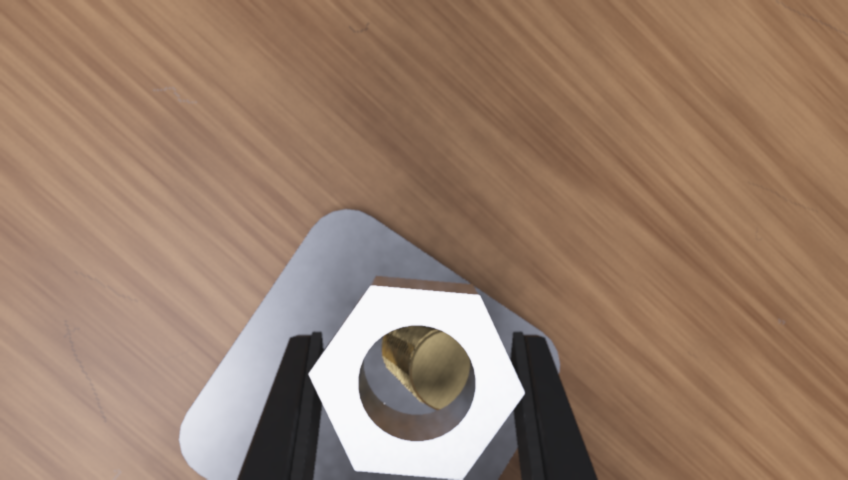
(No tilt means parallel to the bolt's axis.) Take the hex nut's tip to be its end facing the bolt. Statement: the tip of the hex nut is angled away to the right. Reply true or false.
true

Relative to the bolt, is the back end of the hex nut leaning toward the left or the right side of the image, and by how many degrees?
Toward the left side, 9.8 degrees

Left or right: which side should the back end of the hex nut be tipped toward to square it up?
Right

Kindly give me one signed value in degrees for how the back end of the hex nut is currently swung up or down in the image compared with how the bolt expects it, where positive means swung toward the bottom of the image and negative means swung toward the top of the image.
+4.9°

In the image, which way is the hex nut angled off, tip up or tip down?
Tip up

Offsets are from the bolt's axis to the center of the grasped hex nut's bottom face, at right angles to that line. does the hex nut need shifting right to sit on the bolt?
yes

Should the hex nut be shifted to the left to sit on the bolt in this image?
No

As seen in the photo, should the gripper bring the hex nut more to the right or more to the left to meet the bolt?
It should bring it more to the right.

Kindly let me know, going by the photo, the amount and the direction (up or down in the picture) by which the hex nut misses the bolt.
Up, 5.7 mm
